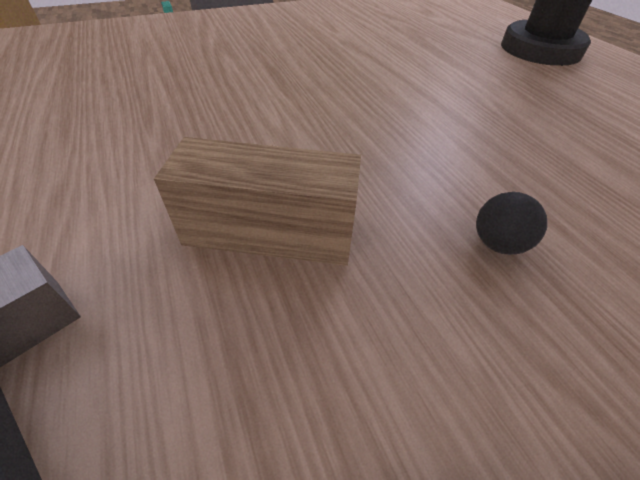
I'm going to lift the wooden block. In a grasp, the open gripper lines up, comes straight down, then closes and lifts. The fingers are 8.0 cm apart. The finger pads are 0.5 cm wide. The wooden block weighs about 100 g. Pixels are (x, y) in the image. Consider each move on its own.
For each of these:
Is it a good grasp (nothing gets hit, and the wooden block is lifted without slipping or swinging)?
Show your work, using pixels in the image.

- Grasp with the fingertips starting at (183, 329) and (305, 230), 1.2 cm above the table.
Way in: a finger hits the wooden block at (311, 168).
Answer: No

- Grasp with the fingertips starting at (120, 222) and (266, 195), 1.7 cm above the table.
Way in: a finger hits the wooden block at (262, 147).
Answer: No

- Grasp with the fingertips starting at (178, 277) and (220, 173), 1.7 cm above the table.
Way in: clear.
The fingers overlap it by 3.1 cm from their tips.
Width at the pads: 3.6 cm
Once gripped, the pads press on it head-on.
Weight: about 100 g
Center of mass: (266, 202), 3.5 cm horizontally from the middle of where it's gripped
The pads can hold that.
Answer: Yes

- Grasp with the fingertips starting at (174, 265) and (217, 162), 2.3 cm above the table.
Way in: clear.
The fingers overlap it by 2.5 cm from their tips.
Width at the pads: 3.6 cm
Once gripped, the pads press on it head-on.
Weight: about 100 g
Center of mass: (266, 202), 3.7 cm horizontally from the middle of where it's gripped
The pads can hold that.
Answer: Yes

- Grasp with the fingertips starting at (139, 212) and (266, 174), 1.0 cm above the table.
Way in: clear.
The fingers overlap it by 3.8 cm from their tips.
They meet a corner or a slope.
That's too steep for friction to hold.
Answer: No

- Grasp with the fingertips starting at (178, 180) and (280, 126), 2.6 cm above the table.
Way in: clear.
The fingers overlap it by 2.2 cm from their tips.
They only catch its edge, so the first finger pushes it aside.
Answer: No
